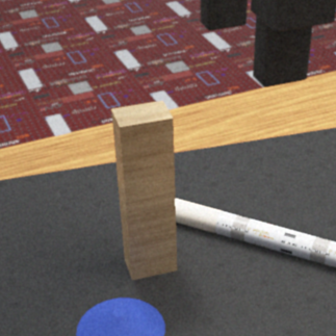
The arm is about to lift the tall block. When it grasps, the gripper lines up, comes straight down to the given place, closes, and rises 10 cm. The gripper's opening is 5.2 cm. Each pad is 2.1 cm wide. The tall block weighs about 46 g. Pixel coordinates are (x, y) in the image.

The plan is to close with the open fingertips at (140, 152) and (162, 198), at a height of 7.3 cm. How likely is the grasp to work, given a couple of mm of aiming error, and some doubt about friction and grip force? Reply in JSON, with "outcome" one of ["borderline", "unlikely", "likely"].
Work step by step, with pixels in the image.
Way in: clear.
The fingers overlap it by 4.3 cm from their tips.
Width at the pads: 2.0 cm
Once gripped, the pads press on it head-on.
Weight: about 46 g
Center of mass: (146, 195), 0.3 cm horizontally from the middle of where it's gripped
The pads can hold that.
Answer: {"outcome": "likely"}
